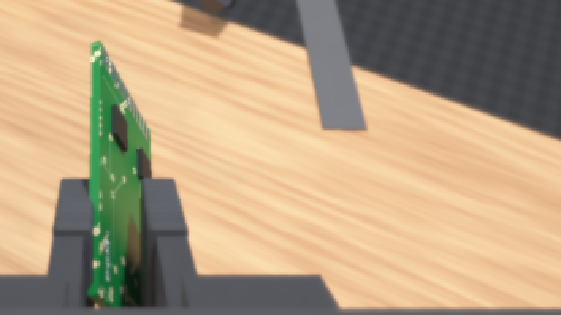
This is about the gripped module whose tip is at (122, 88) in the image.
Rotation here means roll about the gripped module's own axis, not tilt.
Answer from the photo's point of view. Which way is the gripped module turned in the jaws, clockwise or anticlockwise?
anticlockwise
